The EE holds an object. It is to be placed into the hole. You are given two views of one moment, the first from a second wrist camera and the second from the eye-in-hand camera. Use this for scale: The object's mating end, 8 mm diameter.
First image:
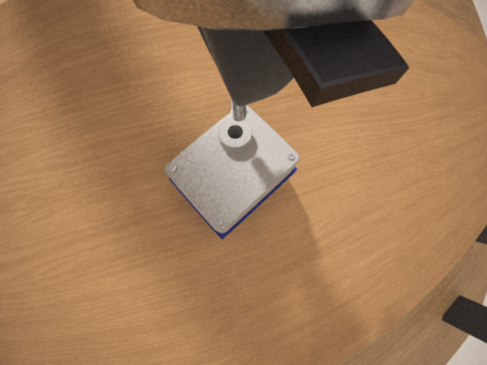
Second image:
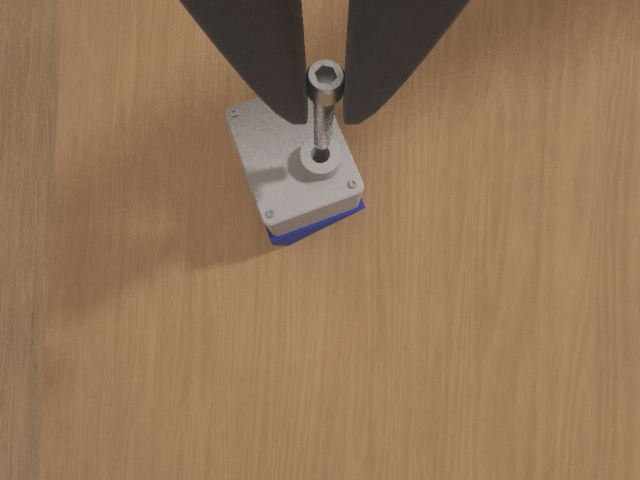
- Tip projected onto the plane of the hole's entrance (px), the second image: (322, 159)
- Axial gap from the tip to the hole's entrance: 16.4 mm
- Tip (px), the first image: (239, 116)

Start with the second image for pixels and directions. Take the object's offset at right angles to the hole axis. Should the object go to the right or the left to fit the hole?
It should go to the left.

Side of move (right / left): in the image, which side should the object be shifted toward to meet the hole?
Left
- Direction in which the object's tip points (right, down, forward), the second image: [-0.05, 0.19, 0.98]

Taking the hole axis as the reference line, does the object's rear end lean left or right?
Right
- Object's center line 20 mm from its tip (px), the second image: (323, 113)
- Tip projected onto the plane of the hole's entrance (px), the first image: (238, 129)
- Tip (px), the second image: (321, 141)
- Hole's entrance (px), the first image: (235, 131)
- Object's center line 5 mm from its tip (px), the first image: (238, 111)

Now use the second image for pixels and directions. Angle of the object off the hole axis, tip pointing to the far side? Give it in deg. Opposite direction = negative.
0
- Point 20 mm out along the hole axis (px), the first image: (235, 115)
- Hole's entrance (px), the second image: (320, 154)
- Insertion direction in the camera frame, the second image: [0.00, 0.19, 0.98]
